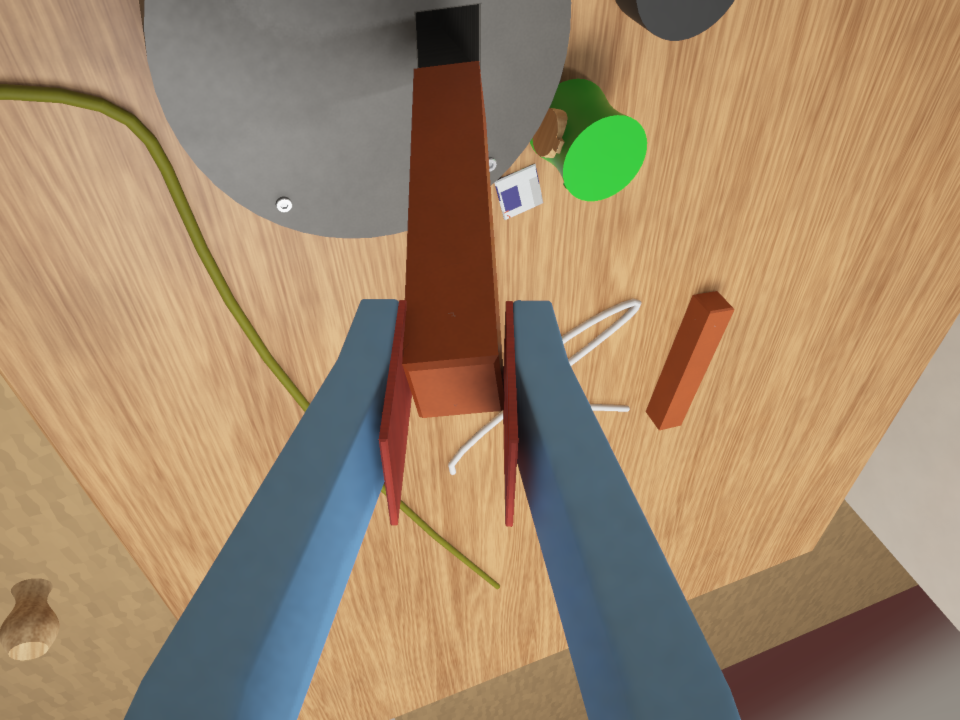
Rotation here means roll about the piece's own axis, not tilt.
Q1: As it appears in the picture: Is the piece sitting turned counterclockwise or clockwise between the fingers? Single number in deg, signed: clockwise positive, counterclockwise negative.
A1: -6
